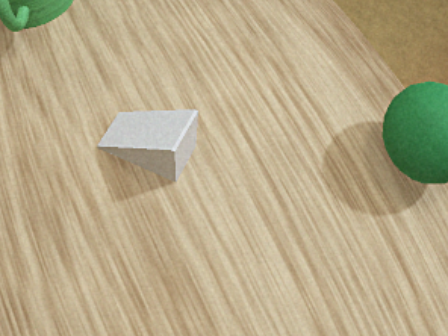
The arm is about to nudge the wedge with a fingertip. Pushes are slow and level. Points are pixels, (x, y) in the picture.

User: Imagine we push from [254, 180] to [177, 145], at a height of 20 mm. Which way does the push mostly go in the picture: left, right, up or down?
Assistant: left

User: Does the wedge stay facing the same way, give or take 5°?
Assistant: Yes
